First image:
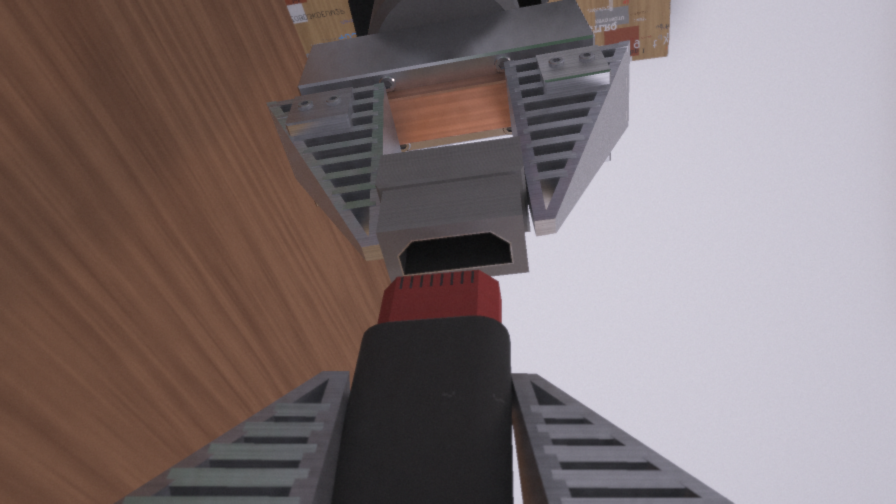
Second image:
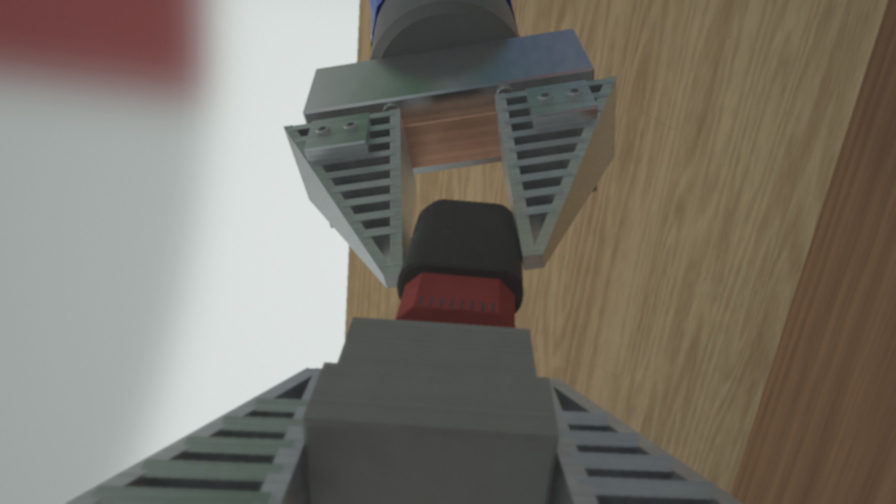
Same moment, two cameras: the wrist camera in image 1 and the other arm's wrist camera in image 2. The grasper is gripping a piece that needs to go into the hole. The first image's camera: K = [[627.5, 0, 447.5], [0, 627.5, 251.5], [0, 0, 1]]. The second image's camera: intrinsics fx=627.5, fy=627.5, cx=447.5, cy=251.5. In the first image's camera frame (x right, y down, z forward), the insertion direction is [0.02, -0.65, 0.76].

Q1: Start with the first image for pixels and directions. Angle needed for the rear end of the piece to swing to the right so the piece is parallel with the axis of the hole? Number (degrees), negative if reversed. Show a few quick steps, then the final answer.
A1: Tip at (441, 288)
30 mm back along its center line: (428, 412)
If it were straight, that would be at (436, 413)
The difference has a component of 8.2 px to the left
At about 6.06 px/mm, that's 8.2 / 6.06 = 1.4 mm
Its rear end leans asin(1.4 / 30) = 3° that way, so its tip points to the right
Answer: 3
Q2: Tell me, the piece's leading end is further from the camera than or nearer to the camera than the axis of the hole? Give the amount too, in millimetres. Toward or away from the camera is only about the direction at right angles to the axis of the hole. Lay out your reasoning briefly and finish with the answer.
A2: The first image: tip at (441, 288), hole at (454, 253)
The second image: tip at (454, 328), hole at (438, 361)
Let g be the gap along the axis, d the offset away from the first image's camera, and s the offset to the right in the first image
s ≈ -2.5 mm
In the first image it looks 7.2 mm out along the axis: 0.65 g + 0.76 d + 0.01 s = 7.2
In the second image it looks 6.5 mm out along the axis: 0.57 g - 0.8 d - 0.18 s = 6.5
Solving: g = 10.9 mm, d = 0.2 mm
Answer: further, 0.2 mm
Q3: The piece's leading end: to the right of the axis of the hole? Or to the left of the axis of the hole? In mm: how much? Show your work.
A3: Tip at (441, 288), hole at (454, 253)
Gap along the axis ≈ 10.9 mm
Pushed straight in, it lands at (442, 253)
Its miss has a component of 11.6 px to the left
Scale that way ≈ 4.66 px/mm
Offset = 11.6 / 4.66 = 2.5 mm
Answer: left, 2.5 mm
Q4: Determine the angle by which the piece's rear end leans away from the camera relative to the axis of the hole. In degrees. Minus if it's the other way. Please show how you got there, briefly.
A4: Tip at (441, 288)
30 mm back along its center line: (428, 412)
If it were straight, that would be at (436, 413)
The difference has a component of 1.1 px nearer to the camera
At about 3.62 px/mm, that's 1.1 / 3.62 = 0.3 mm
Its rear end leans asin(0.3 / 30) = 1° that way, so its tip points further from the camera
Answer: -1
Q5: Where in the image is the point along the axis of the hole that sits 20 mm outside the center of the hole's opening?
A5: (453, 321)
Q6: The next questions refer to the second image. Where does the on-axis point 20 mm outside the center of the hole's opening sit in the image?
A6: (444, 305)
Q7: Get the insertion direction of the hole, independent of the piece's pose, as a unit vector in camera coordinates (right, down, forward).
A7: [-0.04, 0.42, -0.91]
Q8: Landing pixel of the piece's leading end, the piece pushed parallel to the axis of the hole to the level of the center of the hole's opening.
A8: (452, 360)
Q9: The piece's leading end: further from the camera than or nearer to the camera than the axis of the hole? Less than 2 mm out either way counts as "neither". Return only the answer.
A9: neither
